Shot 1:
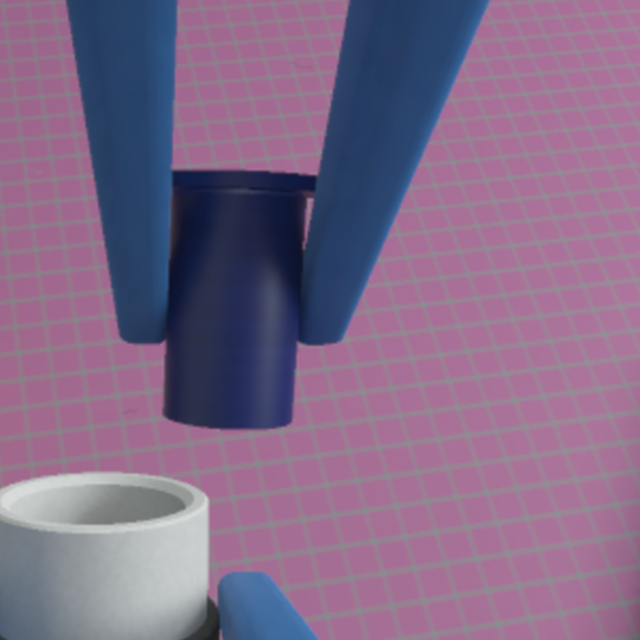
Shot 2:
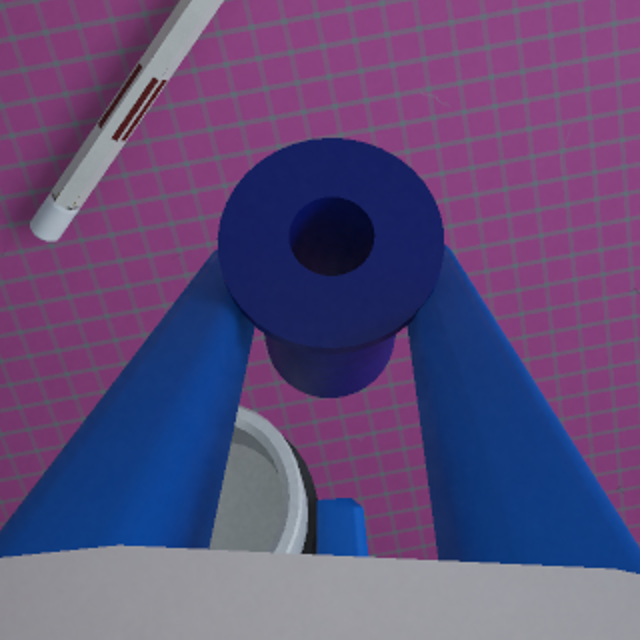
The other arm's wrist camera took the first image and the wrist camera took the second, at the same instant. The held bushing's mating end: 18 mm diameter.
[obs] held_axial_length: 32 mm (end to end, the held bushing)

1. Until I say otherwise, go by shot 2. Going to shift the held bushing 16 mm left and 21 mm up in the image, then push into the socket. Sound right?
Not yet. That move goes the wrong way. Swing the held bushing's tail end 2° left, pivoting on its tip. Move the held bushing 16 mm left and 21 mm down in the image. Then slide it straight in.
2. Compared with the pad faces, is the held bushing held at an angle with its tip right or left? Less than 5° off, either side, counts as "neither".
neither
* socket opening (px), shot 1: (98, 497)
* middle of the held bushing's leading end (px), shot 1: (227, 416)
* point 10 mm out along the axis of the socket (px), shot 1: (97, 413)
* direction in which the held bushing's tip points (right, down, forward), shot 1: [-0.04, 0.98, 0.18]
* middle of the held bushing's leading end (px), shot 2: (330, 331)
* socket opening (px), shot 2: (203, 502)
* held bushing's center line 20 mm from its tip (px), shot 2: (331, 278)
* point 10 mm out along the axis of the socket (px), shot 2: (190, 487)
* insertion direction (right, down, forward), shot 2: [-0.01, 0.56, 0.83]
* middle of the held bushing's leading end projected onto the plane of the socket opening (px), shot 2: (331, 346)
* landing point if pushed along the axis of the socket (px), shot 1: (226, 459)
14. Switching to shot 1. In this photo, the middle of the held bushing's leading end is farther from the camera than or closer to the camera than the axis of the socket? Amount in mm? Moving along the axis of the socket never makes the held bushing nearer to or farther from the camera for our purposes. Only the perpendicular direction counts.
21 mm farther
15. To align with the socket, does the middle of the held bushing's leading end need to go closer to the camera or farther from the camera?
closer
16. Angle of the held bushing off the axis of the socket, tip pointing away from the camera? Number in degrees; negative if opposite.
1
